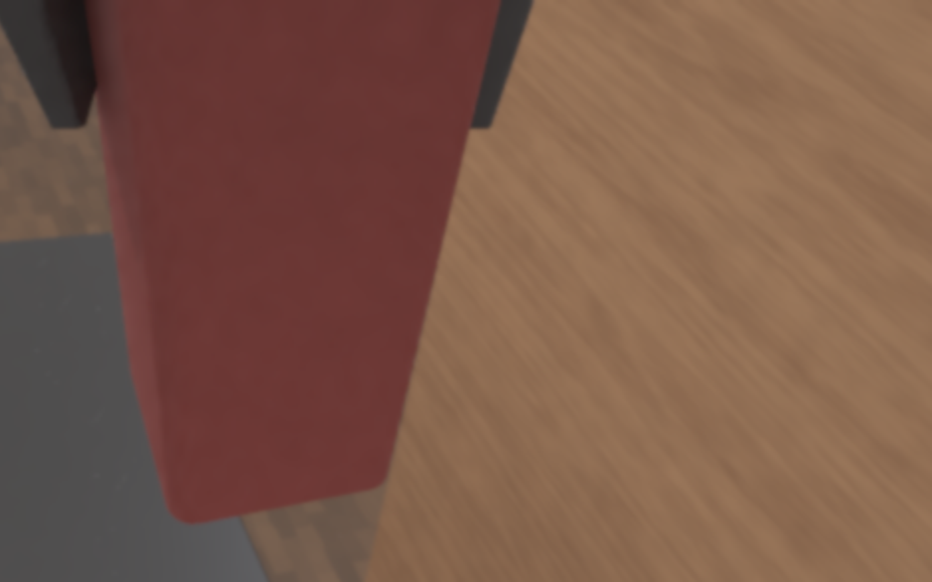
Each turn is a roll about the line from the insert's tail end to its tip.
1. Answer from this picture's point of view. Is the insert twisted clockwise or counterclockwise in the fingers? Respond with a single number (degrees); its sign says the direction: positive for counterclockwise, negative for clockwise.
17
